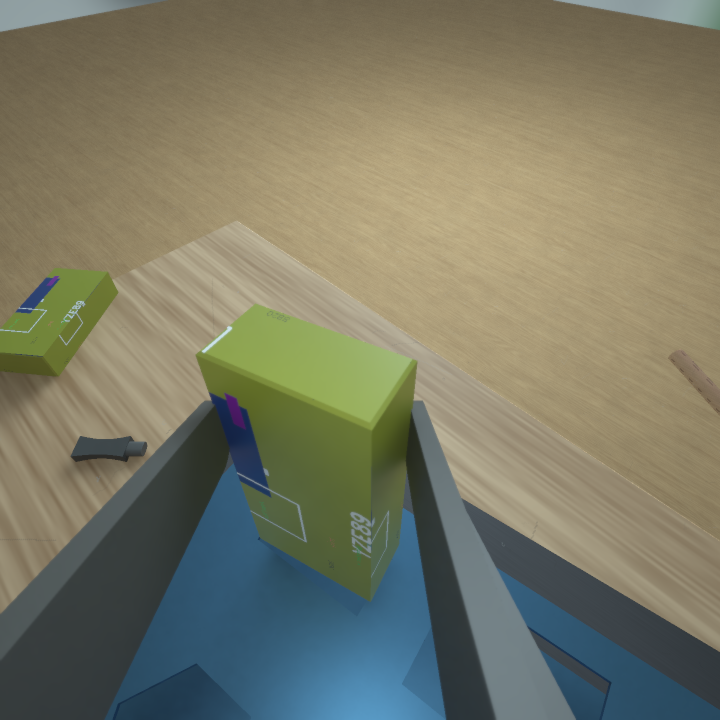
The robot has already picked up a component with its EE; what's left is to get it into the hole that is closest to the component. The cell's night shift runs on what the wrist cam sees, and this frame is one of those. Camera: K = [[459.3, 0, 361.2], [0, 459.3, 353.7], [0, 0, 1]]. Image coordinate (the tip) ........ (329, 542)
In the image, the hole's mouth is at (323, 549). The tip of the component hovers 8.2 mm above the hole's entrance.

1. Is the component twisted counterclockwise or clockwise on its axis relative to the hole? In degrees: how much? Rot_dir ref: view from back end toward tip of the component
counterclockwise, 6°
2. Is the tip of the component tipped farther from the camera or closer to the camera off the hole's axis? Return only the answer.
closer
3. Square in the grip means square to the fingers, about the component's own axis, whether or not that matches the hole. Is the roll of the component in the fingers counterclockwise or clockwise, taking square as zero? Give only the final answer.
clockwise
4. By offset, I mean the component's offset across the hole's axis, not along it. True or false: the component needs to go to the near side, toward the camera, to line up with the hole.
False
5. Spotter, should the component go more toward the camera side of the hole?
No
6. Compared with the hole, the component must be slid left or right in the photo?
Left
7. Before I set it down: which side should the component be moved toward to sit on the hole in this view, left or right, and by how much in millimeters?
Left, 2.2 millimeters
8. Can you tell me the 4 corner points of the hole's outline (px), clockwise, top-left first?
(296, 492), (392, 559), (357, 616), (257, 539)
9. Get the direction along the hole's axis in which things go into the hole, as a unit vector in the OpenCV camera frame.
[0.00, 0.66, 0.75]
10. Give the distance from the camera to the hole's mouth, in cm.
17.6 cm
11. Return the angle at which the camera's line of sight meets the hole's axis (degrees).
19°
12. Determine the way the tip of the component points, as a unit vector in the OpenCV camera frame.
[0.01, 0.73, 0.68]
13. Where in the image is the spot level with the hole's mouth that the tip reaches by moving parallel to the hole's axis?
(330, 550)
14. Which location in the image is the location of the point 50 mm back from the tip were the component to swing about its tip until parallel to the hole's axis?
(318, 472)
